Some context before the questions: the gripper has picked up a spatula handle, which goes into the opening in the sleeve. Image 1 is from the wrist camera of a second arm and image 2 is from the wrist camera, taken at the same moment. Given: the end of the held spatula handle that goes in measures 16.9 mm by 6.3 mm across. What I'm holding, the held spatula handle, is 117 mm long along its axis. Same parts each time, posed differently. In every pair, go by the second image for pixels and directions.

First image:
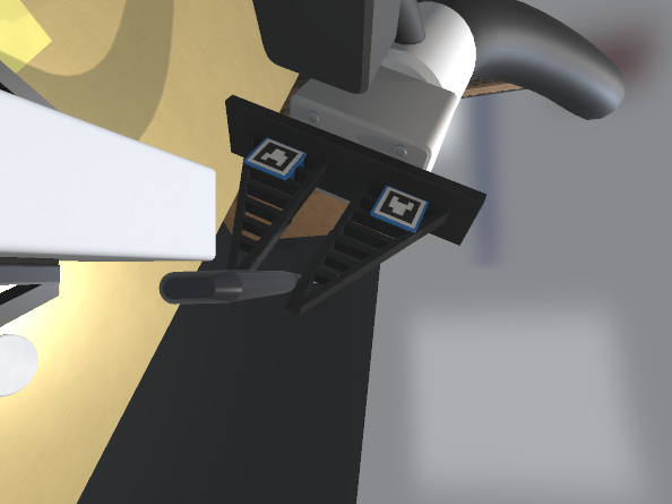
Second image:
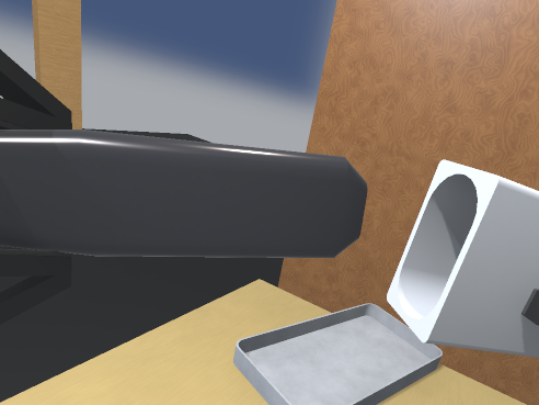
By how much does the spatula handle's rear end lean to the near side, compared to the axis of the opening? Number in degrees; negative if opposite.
-2

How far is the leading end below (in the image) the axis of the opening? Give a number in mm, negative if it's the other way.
-3
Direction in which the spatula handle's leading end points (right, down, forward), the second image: [0.94, 0.00, 0.34]

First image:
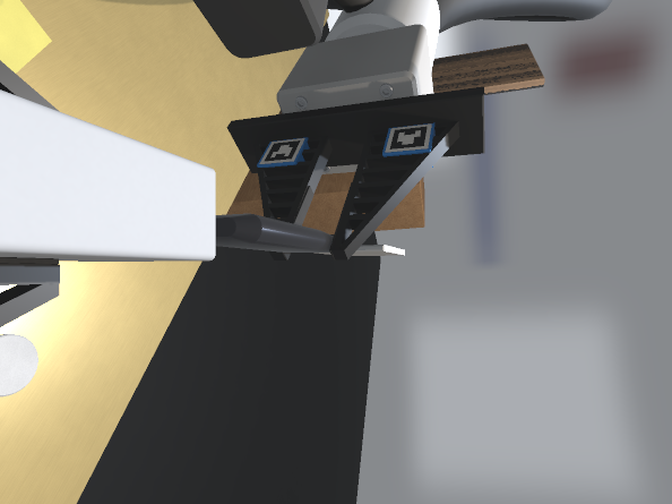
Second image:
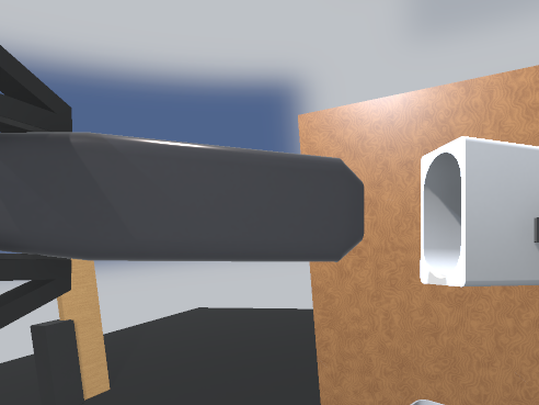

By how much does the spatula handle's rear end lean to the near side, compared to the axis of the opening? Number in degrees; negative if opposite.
0

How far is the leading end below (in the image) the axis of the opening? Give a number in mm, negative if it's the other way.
0
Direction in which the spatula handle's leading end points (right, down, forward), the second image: [0.94, 0.00, 0.34]

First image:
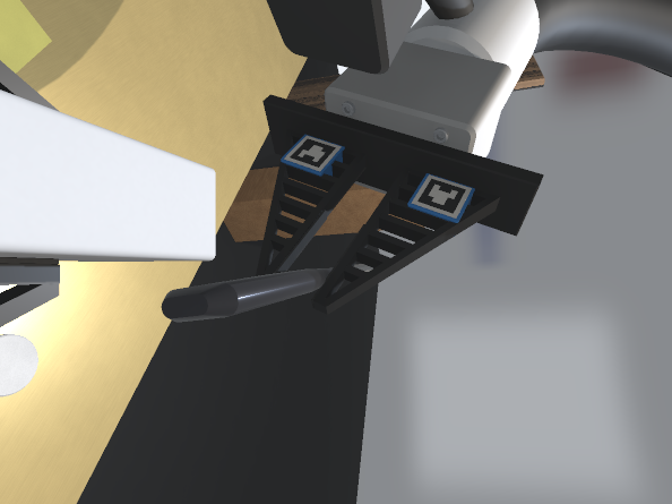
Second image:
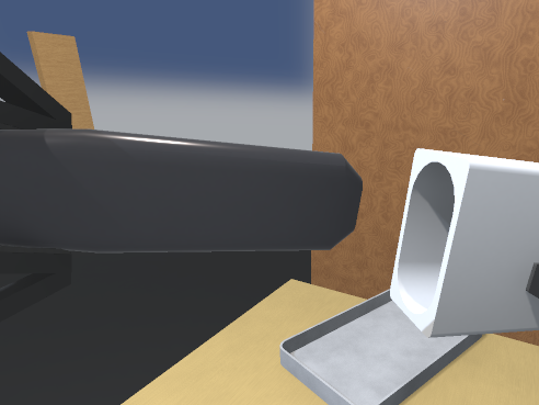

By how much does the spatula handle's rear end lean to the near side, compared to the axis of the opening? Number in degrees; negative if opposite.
4

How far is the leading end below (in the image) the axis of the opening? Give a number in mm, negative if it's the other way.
-5
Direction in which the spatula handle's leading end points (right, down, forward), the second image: [0.91, -0.03, 0.41]

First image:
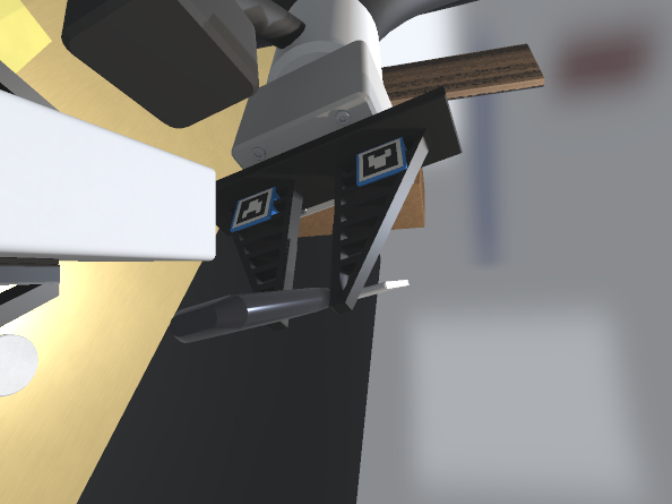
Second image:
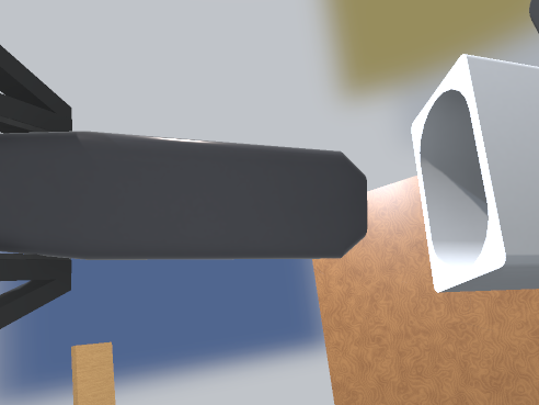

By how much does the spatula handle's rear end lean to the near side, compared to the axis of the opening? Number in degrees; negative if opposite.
0

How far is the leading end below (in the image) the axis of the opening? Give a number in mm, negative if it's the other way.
4
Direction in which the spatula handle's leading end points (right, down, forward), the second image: [0.96, -0.01, 0.30]
